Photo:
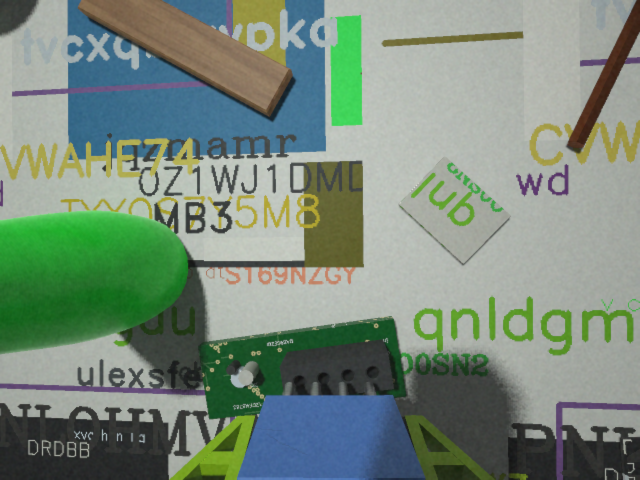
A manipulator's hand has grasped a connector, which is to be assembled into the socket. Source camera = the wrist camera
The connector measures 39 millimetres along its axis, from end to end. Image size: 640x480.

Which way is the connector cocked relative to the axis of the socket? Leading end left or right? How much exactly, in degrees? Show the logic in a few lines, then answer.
Leading end at (328, 386)
30 mm back along its center line: (330, 462)
If it were straight, that would be at (321, 456)
The difference has a component of 9.1 px right
At about 4.9 px/mm, that's 9.1 / 4.9 = 1.9 mm
Its back end leans asin(1.9 / 30) = 4° that way, so its leading end points left
=> 4° left
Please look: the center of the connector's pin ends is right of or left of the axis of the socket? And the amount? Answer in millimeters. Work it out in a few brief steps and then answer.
Leading end at (328, 386), socket at (335, 377)
Gap along the axis ≈ 6.9 mm
Pushed straight in, it lands at (330, 376)
Its miss has a component of 5.9 px left
Scale that way ≈ 3.1 px/mm
Offset = 5.9 / 3.1 = 1.9 mm
=> 1.9 mm left
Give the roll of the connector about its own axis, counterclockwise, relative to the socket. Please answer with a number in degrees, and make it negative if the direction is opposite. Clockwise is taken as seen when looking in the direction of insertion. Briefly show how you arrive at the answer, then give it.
Across its leading end, its midline runs from (284, 387) to (373, 386)
Matched to the socket, that would run from (285, 393) to (372, 380)
So it's rolled about 8° clockwise
=> -8
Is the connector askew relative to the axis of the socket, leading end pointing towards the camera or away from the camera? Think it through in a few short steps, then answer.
If it were straight, the connector would be seen about 26° from end-on
It's seen about 28° from end-on
Its back end leans 28 - 26 = 2° away from the camera, so its leading end points towards the camera
=> towards
